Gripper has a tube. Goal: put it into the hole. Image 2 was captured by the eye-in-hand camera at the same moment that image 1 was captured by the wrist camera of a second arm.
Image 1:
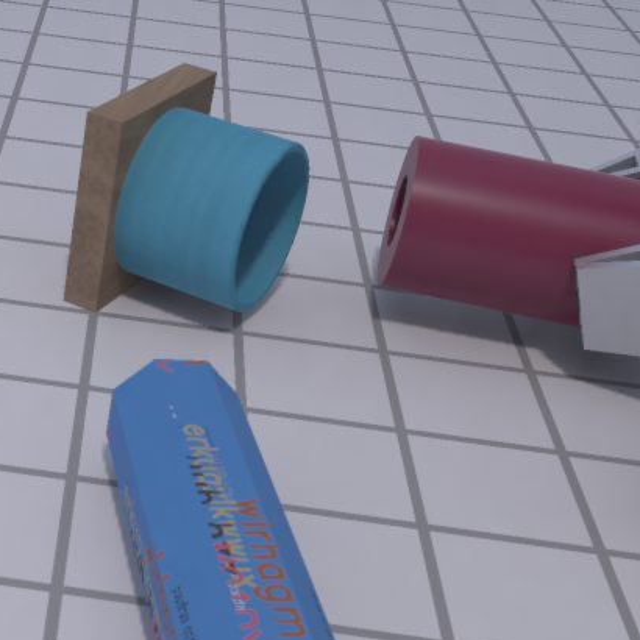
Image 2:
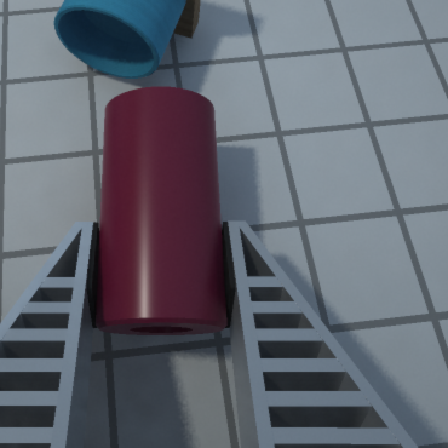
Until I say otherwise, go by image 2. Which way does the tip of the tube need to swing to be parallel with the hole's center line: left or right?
right
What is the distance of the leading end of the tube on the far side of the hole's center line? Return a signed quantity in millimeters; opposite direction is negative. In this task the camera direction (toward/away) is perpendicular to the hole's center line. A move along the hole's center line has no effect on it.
-7
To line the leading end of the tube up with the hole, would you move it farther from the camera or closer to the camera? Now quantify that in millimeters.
farther, 7 mm
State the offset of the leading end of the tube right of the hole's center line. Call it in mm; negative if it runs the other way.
+20
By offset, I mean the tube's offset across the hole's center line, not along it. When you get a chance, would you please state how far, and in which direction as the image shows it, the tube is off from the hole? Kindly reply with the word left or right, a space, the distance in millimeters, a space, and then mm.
right 20 mm
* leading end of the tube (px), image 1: (397, 211)
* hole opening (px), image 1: (271, 229)
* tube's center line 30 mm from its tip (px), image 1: (565, 245)
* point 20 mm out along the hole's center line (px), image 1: (379, 265)
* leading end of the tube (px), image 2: (159, 113)
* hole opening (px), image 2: (105, 45)
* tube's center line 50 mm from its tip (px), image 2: (161, 328)
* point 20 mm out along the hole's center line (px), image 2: (74, 106)
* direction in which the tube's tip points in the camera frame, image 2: [0.00, -0.89, 0.46]
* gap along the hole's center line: 15 mm
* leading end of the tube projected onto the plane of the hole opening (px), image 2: (179, 65)
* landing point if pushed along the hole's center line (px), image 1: (319, 186)
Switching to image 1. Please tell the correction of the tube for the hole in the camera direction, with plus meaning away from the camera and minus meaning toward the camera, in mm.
-19 mm
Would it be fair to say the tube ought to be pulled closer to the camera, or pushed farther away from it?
pulled
